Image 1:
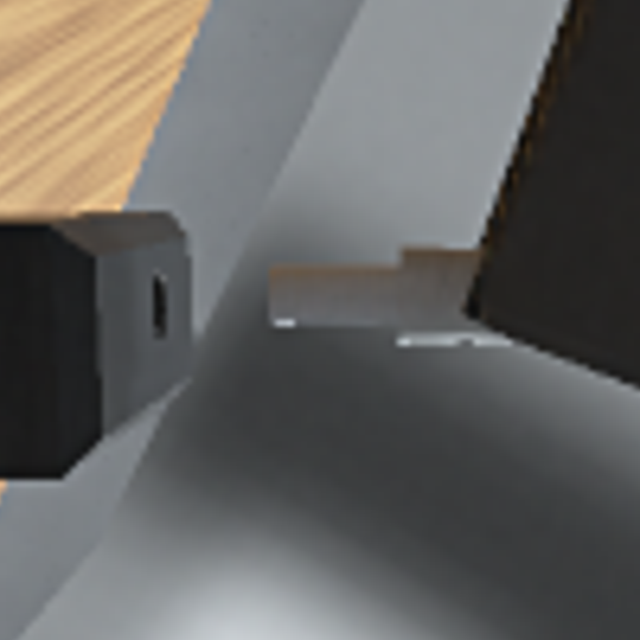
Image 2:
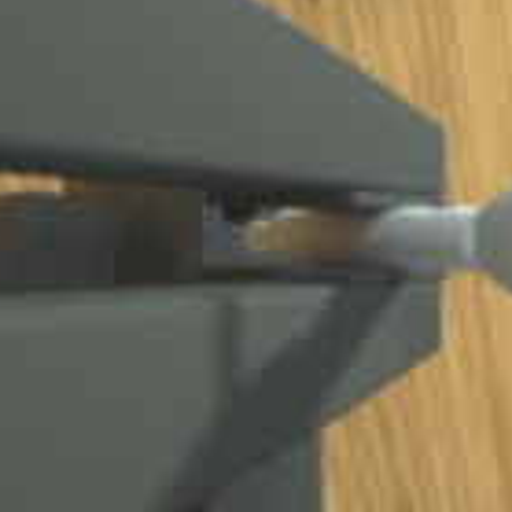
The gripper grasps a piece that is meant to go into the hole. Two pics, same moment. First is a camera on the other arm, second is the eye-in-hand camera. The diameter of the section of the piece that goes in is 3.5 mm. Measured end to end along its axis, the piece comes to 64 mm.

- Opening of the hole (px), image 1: (160, 306)
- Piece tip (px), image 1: (271, 295)
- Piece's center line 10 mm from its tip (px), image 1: (438, 294)
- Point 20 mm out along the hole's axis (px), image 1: (483, 298)
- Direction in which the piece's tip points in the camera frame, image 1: [-1.00, 0.00, 0.01]
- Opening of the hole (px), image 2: (239, 211)
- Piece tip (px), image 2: (259, 236)
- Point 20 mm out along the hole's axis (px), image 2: (320, 214)
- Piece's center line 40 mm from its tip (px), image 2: (472, 239)
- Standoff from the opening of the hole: 7.3 mm
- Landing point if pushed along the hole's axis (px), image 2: (232, 234)
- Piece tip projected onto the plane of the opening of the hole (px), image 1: (150, 298)

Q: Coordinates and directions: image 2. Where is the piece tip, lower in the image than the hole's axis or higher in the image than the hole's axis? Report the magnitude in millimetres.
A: Lower, 2.8 mm

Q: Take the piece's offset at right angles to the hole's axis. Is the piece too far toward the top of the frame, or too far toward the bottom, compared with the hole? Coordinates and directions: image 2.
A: Too far toward the bottom

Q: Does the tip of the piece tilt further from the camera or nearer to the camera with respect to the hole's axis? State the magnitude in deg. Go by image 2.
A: Nearer, 1°

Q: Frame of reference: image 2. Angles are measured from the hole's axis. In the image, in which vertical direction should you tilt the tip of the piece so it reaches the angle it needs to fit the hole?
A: Up

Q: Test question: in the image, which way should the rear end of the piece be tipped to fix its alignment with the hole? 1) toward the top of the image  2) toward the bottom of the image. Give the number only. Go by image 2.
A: 2

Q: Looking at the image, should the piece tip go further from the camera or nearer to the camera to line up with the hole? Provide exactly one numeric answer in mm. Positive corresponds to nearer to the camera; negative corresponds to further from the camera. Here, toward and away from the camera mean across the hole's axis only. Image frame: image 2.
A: -0.6

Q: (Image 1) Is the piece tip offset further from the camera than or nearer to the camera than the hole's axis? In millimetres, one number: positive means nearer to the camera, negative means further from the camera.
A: 2.8

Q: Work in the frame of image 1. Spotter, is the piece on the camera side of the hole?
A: Yes
